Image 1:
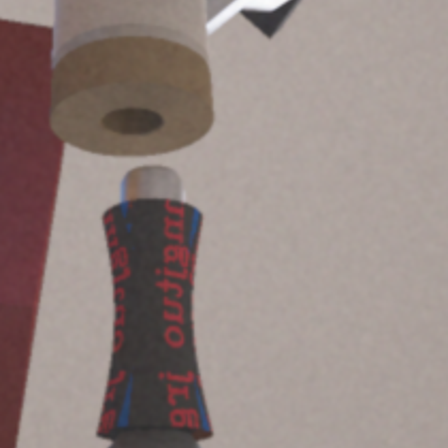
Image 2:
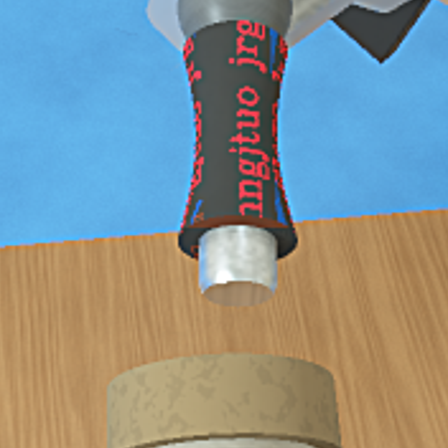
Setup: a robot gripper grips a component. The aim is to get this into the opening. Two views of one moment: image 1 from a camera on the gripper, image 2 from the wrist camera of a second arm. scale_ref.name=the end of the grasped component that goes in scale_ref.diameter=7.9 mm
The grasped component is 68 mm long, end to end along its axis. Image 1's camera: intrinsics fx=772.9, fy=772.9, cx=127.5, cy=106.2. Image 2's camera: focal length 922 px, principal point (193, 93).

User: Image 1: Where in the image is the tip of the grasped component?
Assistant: (152, 177)
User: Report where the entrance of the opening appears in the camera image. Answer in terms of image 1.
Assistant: (132, 123)
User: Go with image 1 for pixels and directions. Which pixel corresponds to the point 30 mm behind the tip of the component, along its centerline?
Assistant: (154, 434)
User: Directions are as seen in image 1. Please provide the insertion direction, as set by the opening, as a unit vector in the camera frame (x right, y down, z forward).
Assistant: [-0.01, -0.88, 0.47]
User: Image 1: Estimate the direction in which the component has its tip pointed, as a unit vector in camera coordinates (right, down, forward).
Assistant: [0.01, -0.85, 0.52]
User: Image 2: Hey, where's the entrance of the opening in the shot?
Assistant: (220, 387)
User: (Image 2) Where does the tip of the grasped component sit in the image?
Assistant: (238, 294)
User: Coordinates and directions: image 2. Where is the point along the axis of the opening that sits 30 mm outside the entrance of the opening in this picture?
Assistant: (206, 120)
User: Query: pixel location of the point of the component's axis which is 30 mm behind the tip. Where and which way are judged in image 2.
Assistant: (235, 53)
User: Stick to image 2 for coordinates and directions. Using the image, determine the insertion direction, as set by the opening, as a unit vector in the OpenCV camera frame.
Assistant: [0.04, 0.84, -0.54]
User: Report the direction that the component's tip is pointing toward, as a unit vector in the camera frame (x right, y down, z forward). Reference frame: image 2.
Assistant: [-0.02, 0.82, -0.57]
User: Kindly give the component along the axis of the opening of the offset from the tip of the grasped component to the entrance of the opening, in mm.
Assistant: 8.6 mm
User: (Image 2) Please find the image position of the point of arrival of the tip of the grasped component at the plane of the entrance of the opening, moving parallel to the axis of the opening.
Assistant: (243, 380)
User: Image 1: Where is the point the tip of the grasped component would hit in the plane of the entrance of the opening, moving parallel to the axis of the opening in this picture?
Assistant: (150, 116)
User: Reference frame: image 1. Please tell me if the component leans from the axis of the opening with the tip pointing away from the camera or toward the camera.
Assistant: Away
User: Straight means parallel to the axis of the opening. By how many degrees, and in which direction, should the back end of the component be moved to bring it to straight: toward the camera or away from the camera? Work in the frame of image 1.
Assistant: 3°, away from the camera
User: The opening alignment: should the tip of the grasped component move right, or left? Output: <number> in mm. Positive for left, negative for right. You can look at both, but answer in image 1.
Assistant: 2.4
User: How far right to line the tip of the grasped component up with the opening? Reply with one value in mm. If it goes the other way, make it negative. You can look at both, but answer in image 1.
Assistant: -2.4
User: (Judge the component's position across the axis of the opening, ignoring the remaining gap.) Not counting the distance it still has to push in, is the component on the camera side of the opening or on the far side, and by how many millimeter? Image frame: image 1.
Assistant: On the camera side, 1.7 mm.
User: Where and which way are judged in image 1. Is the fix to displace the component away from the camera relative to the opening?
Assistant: Yes
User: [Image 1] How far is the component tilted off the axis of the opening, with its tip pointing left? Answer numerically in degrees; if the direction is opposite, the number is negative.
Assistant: -1
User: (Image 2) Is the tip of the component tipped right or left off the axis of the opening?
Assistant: Left
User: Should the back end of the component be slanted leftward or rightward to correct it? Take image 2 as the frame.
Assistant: It should be slanted leftward.
